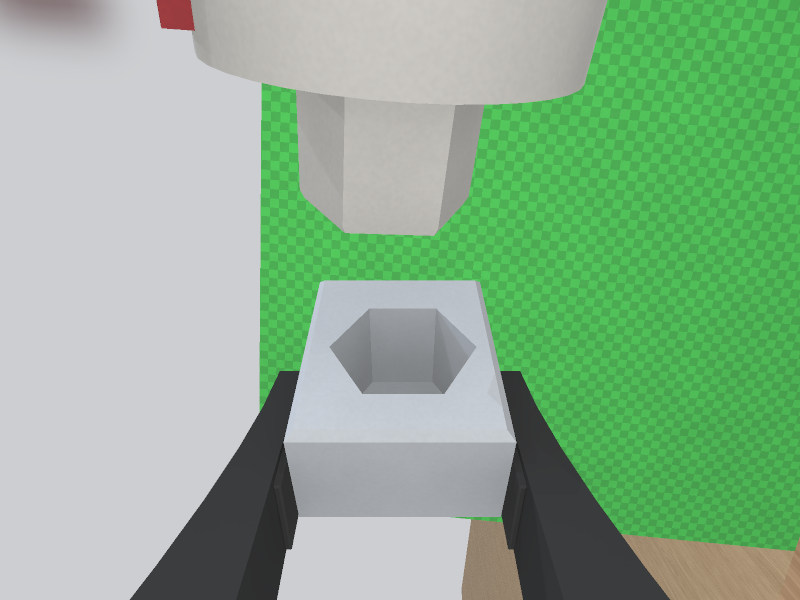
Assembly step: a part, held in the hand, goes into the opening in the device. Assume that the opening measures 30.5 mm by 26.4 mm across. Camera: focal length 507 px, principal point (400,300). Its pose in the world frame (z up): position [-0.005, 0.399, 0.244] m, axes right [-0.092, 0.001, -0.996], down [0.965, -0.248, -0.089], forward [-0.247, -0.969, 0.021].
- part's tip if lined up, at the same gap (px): (403,214)
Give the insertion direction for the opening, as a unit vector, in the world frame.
[0.63, -0.77, -0.06]
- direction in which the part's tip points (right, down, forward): [-0.08, 0.81, 0.59]
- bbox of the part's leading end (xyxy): [309, 172, 460, 235]
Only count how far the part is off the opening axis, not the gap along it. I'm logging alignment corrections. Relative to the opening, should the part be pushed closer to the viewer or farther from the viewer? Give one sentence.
It should be pushed closer to the viewer.
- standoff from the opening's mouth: 30.3 mm
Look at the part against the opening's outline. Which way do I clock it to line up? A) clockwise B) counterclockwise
A
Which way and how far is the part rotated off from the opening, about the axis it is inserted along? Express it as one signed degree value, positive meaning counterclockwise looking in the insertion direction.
+5°
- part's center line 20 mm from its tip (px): (393,83)
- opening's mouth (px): (403,346)
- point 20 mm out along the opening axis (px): (403,264)
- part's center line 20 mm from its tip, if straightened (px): (383,83)
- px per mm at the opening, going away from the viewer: 3.2
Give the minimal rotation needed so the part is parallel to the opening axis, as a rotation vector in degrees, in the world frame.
[4, 3, 0]
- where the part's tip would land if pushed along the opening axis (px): (387,330)
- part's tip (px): (385,200)
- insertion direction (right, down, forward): [0.00, 0.81, 0.59]
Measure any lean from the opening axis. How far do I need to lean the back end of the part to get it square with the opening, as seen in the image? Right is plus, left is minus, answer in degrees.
-5°
